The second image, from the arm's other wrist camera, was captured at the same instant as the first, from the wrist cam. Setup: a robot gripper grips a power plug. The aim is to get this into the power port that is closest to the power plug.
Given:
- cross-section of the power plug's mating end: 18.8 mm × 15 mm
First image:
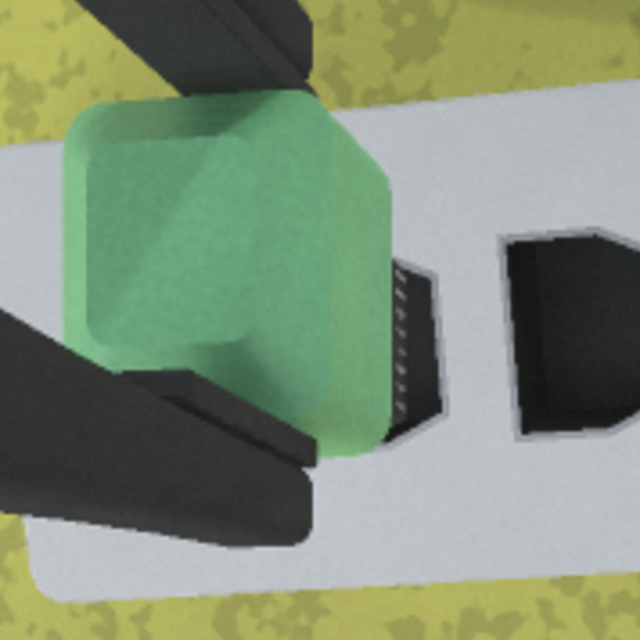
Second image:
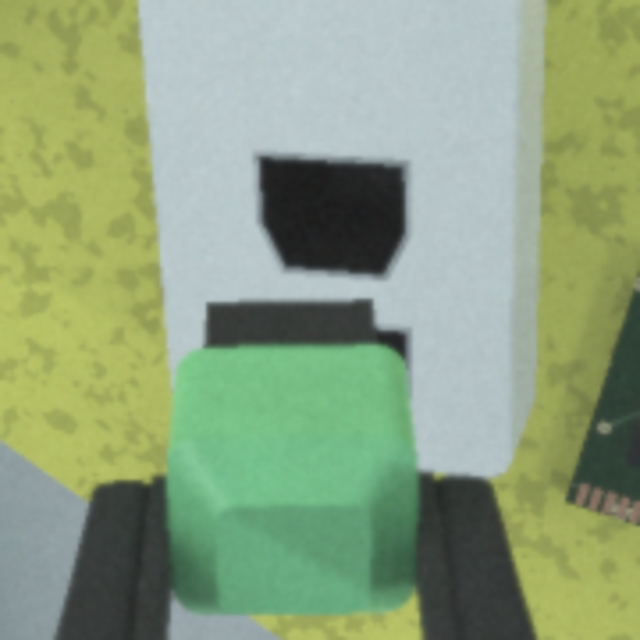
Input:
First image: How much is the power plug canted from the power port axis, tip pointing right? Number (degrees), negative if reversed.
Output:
1
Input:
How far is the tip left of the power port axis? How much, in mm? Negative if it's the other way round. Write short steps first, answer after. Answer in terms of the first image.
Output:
Tip at (323, 349), power port at (363, 351)
Gap along the axis ≈ 31.5 mm
Pushed straight in, it lands at (401, 314)
Its miss has a component of 37.2 px right
Scale that way ≈ 9.66 px/mm
Offset = 37.2 / 9.66 = 3.9 mm
=> -3.9
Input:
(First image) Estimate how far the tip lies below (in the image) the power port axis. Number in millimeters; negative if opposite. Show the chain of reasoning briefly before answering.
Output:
Tip at (323, 349), power port at (363, 351)
Gap along the axis ≈ 31.5 mm
Pushed straight in, it lands at (401, 314)
Its miss has a component of 37.5 px up in the image
Scale that way ≈ 10.04 px/mm
Offset = 37.5 / 10.04 = 3.7 mm
=> -3.7
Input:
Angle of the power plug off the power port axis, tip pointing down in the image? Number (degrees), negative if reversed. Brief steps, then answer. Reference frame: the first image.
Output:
Tip at (323, 349)
30 mm back along its center line: (221, 278)
If it were straight, that would be at (226, 392)
The difference has a component of 112.3 px up in the image
At about 13.2 px/mm, that's 112.3 / 13.2 = 8.5 mm
Its rear end leans asin(8.5 / 30) = 16° that way, so its tip points down in the image
=> 16
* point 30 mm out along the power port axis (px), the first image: (285, 388)
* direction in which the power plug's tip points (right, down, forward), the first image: [0.24, 0.00, 0.97]
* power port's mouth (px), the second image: (332, 217)
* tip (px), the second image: (290, 358)
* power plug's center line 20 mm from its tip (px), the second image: (292, 445)
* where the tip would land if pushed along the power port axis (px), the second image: (358, 249)
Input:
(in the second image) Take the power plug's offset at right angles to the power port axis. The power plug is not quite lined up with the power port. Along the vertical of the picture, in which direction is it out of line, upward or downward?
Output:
Downward
